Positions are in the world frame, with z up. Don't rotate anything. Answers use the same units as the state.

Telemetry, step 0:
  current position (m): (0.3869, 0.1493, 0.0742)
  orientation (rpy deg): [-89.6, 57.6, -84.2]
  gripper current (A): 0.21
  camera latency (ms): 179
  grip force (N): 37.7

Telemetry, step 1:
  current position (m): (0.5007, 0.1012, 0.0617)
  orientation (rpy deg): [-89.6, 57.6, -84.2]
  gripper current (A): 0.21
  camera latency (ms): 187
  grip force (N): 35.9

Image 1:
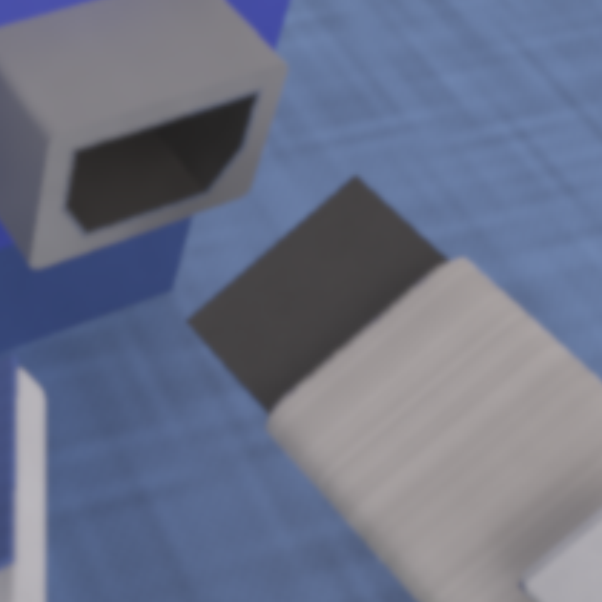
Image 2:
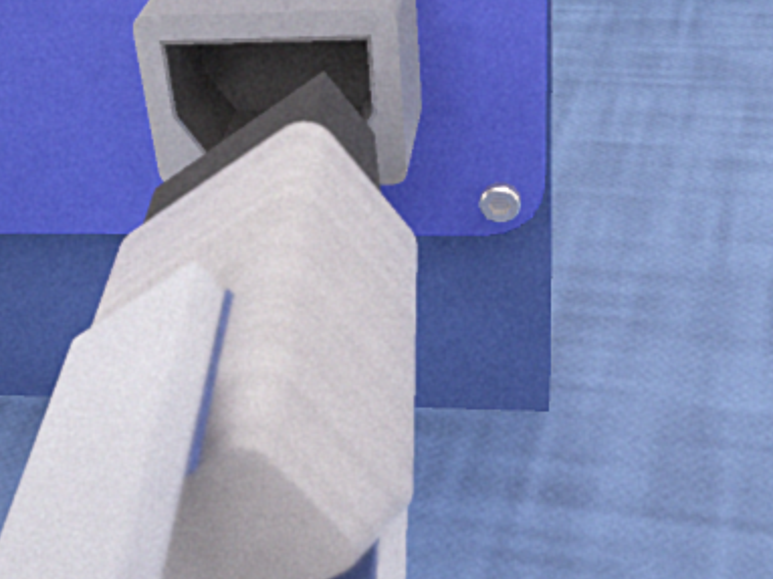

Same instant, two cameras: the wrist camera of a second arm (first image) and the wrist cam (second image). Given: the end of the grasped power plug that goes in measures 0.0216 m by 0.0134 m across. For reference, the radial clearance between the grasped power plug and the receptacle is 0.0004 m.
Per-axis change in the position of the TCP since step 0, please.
(0.1138, -0.0481, -0.0125)

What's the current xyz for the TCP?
(0.5007, 0.1012, 0.0617)

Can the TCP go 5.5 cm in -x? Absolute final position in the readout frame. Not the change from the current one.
(0.4457, 0.1012, 0.0617)
